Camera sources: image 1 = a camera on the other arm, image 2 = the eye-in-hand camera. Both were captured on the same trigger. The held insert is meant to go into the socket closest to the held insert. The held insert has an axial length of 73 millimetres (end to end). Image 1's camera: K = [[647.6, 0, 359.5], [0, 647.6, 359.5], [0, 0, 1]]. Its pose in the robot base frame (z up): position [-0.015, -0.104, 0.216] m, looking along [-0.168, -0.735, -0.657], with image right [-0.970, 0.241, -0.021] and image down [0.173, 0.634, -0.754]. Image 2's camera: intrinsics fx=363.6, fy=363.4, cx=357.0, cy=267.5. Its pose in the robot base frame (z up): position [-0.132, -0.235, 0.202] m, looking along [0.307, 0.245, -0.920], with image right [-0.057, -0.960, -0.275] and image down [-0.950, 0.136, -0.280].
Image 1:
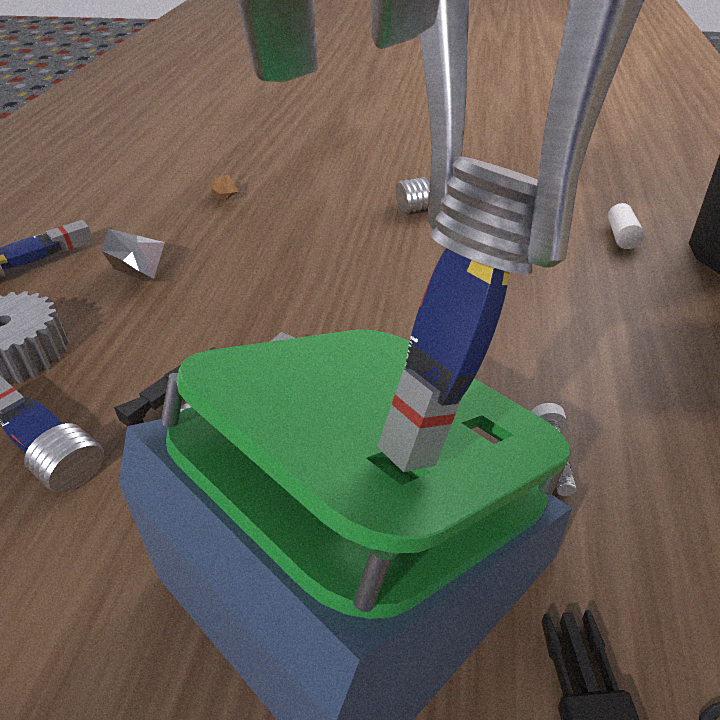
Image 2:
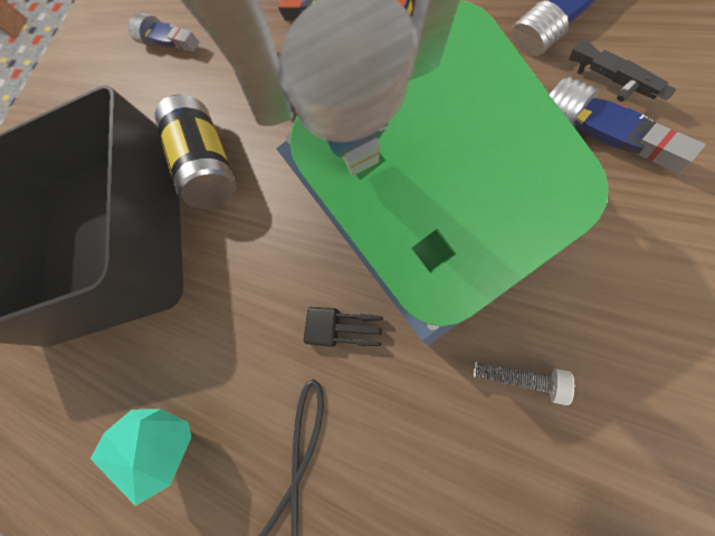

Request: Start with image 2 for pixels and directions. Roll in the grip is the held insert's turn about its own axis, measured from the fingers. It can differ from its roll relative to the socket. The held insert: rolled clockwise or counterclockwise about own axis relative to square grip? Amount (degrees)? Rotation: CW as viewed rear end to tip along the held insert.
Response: counterclockwise, 6°
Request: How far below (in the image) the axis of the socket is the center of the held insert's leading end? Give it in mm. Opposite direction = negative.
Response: 0.5
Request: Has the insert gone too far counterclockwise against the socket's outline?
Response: No
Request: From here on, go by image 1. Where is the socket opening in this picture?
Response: (398, 465)
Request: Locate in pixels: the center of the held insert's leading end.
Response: (406, 457)
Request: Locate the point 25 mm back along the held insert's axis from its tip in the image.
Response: (436, 372)
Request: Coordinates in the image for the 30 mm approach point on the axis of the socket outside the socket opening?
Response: (434, 364)
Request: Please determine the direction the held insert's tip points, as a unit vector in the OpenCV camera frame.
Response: [-0.27, 0.88, 0.39]
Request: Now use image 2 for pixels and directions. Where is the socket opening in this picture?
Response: (363, 157)
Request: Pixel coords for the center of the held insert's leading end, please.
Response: (358, 156)
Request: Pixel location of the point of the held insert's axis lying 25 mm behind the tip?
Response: (356, 135)
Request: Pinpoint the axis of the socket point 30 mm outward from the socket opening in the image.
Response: (361, 132)
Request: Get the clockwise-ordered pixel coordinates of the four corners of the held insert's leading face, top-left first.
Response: (340, 150), (364, 137), (377, 162), (352, 175)
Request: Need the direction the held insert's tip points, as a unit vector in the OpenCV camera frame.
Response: [0.03, -0.05, 1.00]
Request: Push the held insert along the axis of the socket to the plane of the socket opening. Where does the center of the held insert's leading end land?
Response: (358, 159)
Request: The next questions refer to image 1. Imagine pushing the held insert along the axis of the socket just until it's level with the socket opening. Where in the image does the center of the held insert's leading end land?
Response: (401, 469)
